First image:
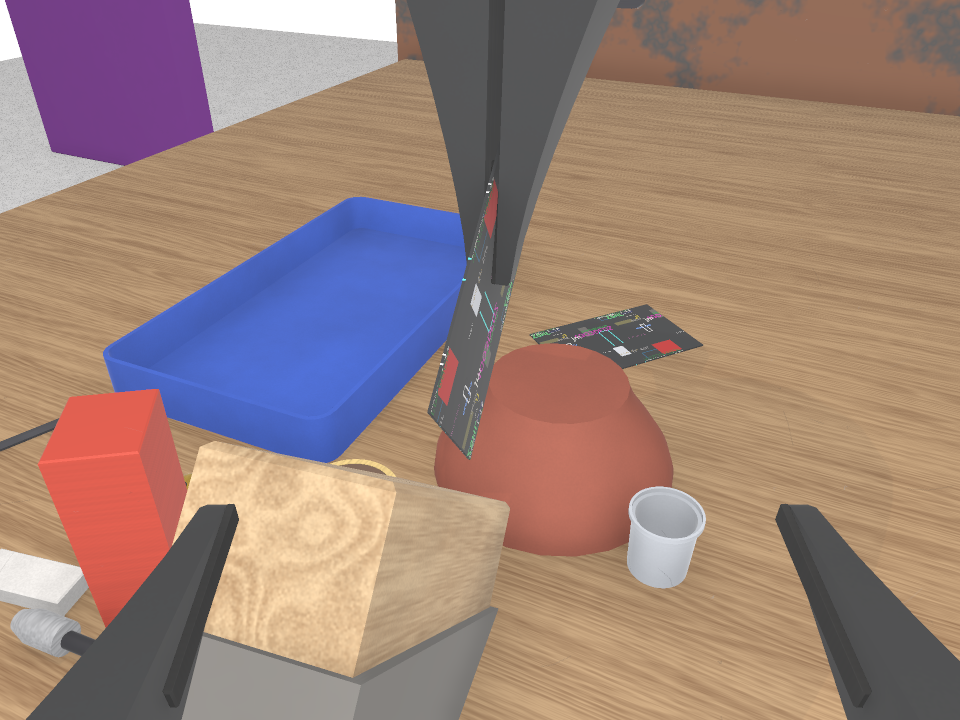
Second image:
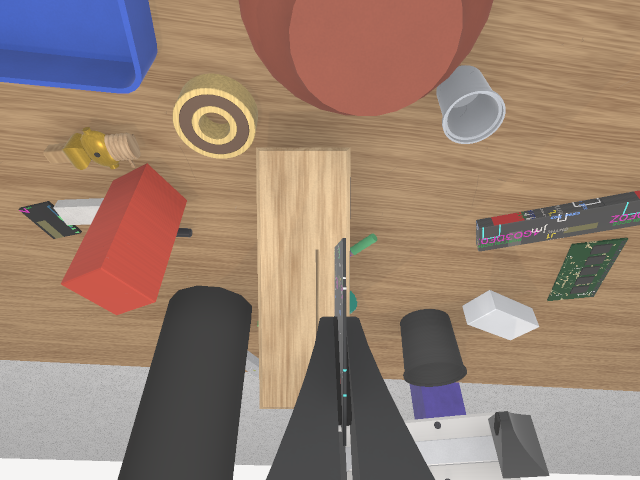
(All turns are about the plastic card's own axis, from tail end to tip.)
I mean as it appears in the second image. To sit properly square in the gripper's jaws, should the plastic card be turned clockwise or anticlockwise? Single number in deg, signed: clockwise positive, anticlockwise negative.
0.0
